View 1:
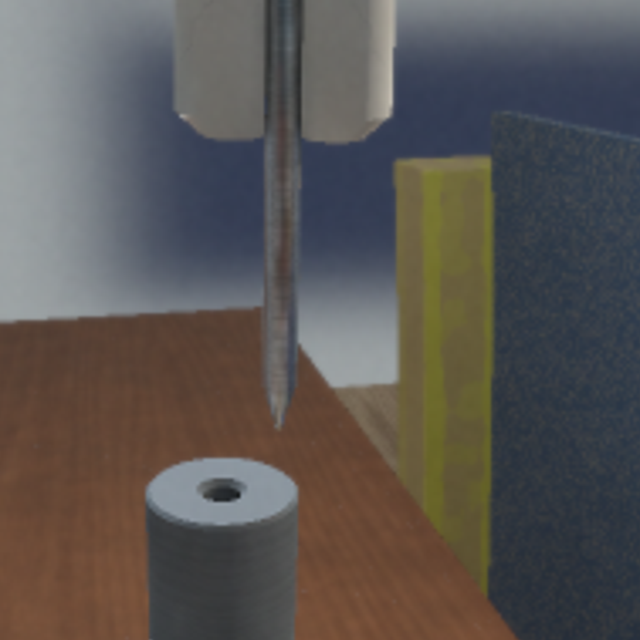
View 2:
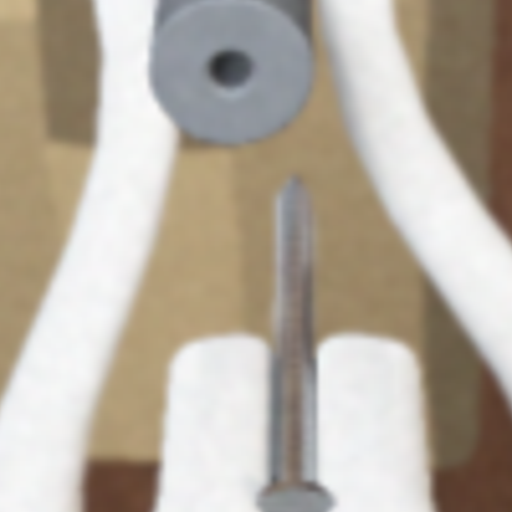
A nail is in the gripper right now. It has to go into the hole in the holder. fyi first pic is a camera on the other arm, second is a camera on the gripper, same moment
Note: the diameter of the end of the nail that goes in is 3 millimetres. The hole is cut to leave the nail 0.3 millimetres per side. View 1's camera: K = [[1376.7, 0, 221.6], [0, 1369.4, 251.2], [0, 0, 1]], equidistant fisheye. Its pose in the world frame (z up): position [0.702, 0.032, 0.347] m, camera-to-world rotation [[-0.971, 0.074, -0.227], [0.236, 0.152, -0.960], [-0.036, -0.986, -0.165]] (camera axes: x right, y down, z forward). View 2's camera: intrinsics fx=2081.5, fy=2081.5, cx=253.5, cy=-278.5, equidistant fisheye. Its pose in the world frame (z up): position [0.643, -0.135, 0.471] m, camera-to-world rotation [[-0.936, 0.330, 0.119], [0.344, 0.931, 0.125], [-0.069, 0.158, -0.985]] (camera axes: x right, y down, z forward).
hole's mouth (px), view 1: (222, 489)
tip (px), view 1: (278, 430)
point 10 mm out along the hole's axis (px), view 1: (222, 392)
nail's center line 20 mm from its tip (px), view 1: (282, 208)
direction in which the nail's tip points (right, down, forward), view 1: [0.00, 0.95, 0.30]
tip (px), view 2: (294, 175)
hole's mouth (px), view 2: (230, 73)
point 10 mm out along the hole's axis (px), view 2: (226, 129)
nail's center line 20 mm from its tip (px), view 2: (295, 307)
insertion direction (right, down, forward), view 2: [0.02, -0.30, 0.95]
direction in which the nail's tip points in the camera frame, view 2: [0.02, -0.29, 0.96]
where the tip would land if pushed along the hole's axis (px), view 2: (294, 125)
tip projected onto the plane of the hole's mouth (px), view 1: (276, 518)
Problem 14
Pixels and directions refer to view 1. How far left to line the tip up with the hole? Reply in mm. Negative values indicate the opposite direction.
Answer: 5.0
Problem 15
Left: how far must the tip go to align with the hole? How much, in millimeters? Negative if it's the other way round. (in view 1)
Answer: 5.0
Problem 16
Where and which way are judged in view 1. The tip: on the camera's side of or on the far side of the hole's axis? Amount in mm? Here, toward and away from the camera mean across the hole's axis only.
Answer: 5.4 mm to the camera's side
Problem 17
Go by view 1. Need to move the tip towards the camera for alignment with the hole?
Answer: no
